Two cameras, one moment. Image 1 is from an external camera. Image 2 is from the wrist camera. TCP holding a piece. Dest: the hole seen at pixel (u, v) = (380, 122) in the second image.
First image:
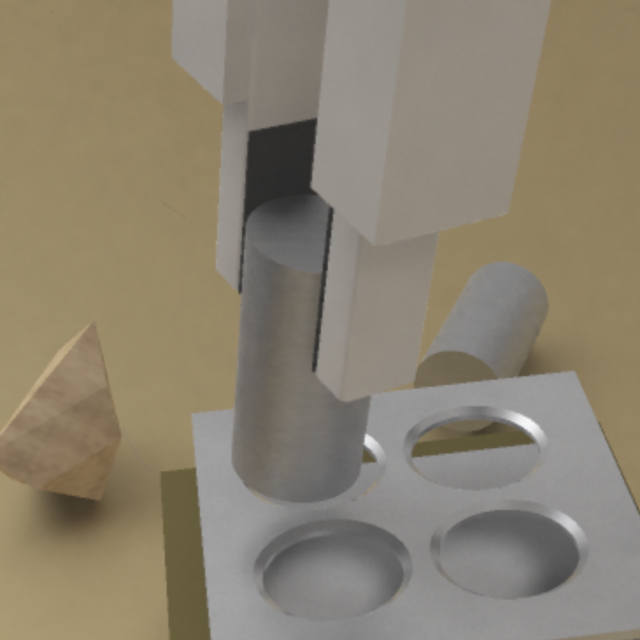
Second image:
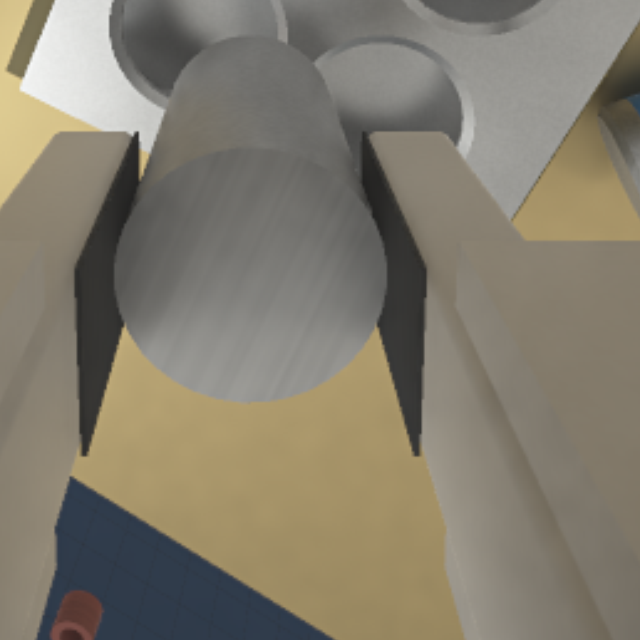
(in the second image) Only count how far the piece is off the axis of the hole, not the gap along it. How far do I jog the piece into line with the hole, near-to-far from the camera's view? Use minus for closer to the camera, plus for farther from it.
+3.3 mm
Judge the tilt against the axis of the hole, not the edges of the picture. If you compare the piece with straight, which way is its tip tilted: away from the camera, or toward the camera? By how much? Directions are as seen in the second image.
Away from the camera, 7 degrees
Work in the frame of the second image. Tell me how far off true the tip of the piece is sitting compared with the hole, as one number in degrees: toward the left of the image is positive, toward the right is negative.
7°
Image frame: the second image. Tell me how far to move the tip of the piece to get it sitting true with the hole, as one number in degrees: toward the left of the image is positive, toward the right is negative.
-7°
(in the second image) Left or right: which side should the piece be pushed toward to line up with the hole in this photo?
right
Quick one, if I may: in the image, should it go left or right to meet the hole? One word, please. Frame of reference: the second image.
right
